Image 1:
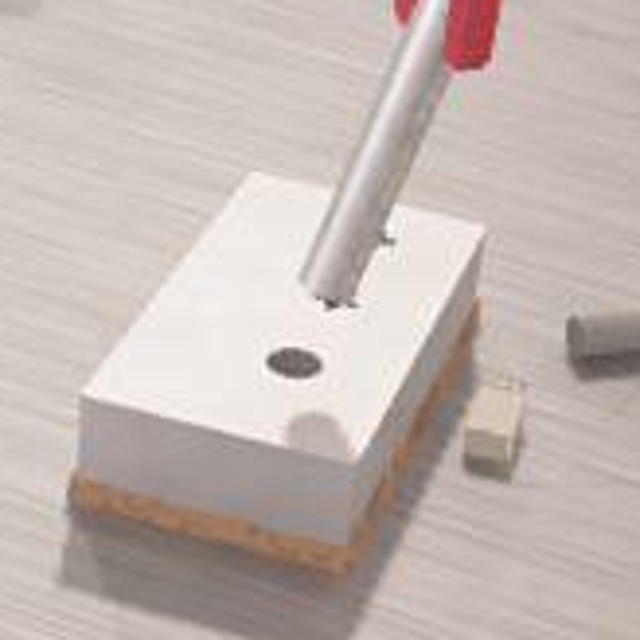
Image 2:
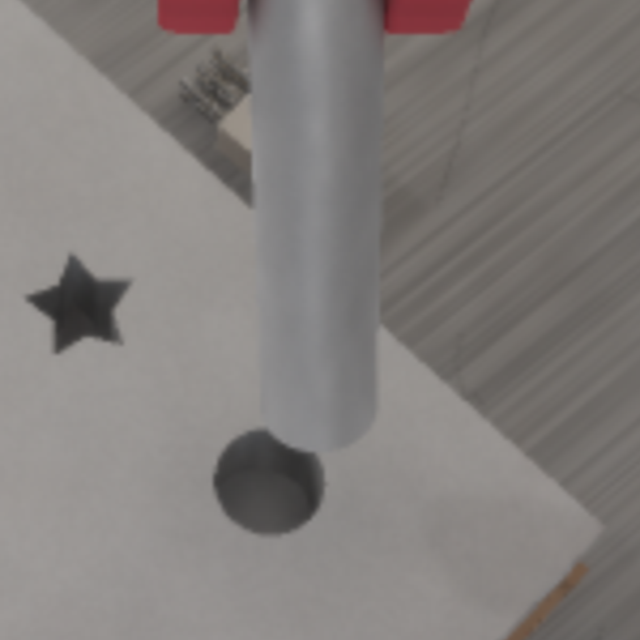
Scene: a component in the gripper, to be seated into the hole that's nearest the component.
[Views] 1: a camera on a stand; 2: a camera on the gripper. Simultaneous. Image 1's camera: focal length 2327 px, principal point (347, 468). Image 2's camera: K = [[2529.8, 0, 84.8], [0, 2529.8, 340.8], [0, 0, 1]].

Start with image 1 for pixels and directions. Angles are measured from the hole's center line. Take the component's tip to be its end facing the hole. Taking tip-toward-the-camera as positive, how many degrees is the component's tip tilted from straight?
15 degrees
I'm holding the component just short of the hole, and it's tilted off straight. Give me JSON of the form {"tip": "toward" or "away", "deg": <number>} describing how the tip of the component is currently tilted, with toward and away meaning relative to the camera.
{"tip": "toward", "deg": 15}
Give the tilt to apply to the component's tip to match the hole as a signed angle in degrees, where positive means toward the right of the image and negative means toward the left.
+17°
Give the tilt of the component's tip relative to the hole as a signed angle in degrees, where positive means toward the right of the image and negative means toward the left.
-17°
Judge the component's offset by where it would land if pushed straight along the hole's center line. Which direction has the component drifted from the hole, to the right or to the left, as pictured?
It has drifted to the right.
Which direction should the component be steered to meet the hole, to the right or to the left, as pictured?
It should be steered to the left.
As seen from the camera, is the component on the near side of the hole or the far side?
near
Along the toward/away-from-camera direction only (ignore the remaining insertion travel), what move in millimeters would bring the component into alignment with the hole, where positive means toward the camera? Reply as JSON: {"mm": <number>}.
{"mm": -2}
